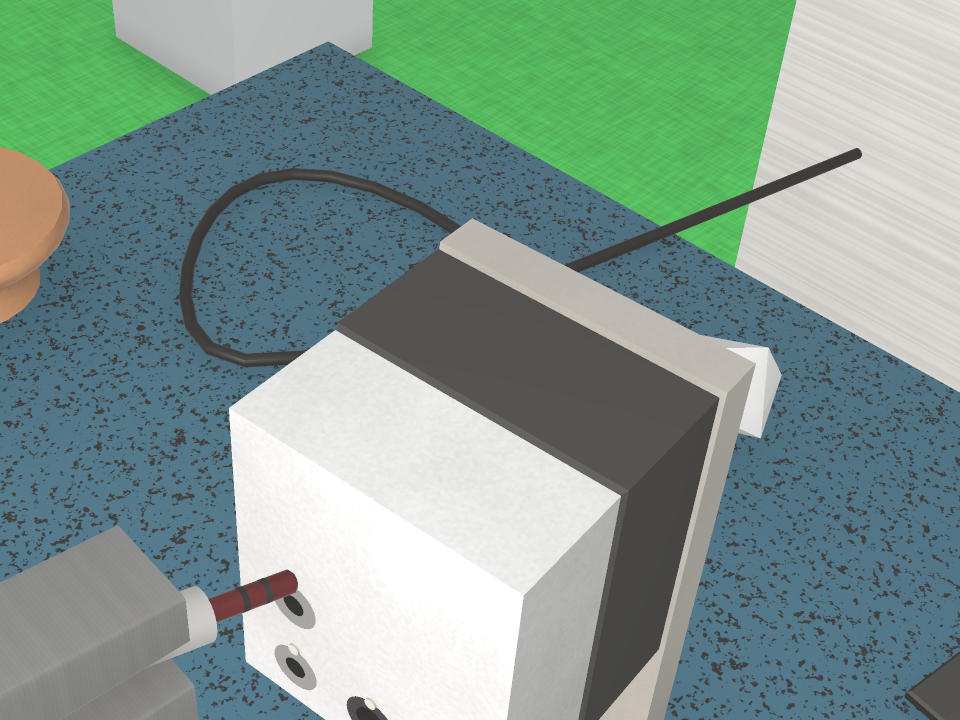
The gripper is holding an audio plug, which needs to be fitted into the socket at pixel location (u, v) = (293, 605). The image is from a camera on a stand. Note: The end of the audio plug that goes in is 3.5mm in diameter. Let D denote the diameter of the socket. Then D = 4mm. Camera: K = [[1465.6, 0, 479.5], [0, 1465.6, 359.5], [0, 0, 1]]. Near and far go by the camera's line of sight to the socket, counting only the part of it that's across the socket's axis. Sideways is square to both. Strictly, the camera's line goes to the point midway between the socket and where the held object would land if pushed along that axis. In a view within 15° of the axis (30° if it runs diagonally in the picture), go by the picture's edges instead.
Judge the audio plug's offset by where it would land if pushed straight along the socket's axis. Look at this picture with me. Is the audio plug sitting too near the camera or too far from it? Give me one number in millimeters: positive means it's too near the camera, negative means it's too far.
+10.7 mm
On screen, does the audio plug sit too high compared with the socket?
Yes
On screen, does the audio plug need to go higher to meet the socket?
No
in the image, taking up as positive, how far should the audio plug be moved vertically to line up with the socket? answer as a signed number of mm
-2.7 mm
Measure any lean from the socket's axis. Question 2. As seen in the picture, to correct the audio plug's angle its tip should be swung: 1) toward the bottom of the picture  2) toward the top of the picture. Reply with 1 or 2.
2
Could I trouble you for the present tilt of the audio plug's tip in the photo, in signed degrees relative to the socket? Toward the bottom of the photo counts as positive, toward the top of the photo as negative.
+19°
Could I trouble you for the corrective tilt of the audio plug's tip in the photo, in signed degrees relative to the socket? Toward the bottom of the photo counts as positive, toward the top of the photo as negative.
-19°
